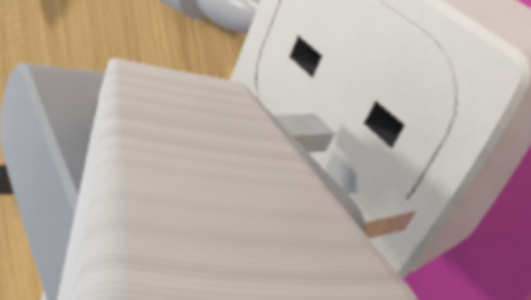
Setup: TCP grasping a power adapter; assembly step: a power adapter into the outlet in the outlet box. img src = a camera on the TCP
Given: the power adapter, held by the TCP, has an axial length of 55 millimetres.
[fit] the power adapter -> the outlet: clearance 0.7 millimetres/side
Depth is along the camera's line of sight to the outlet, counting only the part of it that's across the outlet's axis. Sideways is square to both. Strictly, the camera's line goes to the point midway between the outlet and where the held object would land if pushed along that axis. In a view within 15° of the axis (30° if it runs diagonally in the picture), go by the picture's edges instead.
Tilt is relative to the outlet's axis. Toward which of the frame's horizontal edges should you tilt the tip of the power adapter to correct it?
Toward the top edge
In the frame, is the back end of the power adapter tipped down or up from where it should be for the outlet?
up
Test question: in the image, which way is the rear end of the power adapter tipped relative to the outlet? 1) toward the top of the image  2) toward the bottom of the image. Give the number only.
1
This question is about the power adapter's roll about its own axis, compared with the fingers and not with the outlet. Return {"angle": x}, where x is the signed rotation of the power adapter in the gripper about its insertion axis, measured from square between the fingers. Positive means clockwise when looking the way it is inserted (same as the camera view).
{"angle": -5}
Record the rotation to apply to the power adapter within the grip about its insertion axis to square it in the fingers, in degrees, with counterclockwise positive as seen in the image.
-5°
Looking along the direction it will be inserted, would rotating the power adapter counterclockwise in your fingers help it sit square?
No
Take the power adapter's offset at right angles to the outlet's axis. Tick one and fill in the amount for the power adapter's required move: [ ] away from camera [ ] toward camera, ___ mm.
Away from camera, 4.5 mm
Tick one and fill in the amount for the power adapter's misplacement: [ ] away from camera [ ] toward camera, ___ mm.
Toward camera, 4.5 mm
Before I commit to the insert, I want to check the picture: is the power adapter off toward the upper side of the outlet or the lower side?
It's off toward the lower side in the picture.
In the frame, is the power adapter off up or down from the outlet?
down
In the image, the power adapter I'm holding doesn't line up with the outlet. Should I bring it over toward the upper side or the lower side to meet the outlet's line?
upper
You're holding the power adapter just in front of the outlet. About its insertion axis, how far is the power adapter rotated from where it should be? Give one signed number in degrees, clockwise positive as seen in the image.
-4°
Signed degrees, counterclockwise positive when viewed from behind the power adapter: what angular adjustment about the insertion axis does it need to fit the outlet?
-4
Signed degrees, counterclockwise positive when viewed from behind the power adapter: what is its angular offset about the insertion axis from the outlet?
+4
